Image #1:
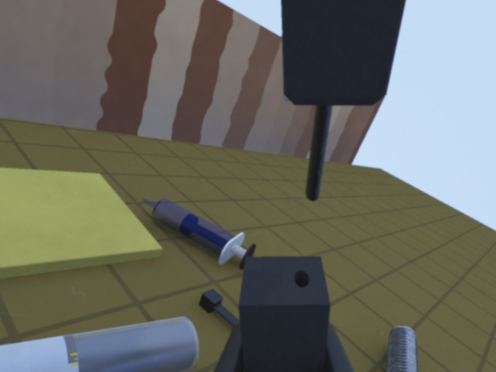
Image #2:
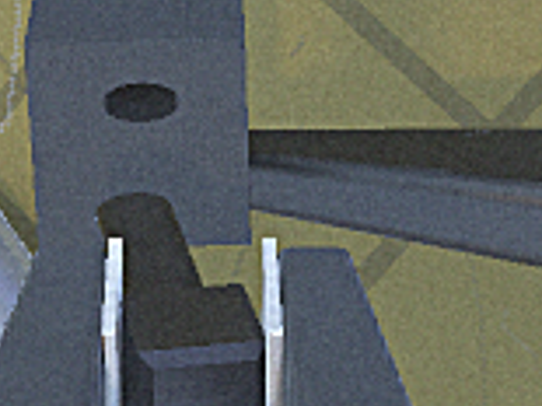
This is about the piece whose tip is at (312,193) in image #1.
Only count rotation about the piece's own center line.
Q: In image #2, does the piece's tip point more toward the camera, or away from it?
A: away
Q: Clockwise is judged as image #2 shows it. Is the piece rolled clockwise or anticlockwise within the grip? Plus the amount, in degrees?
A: 0°
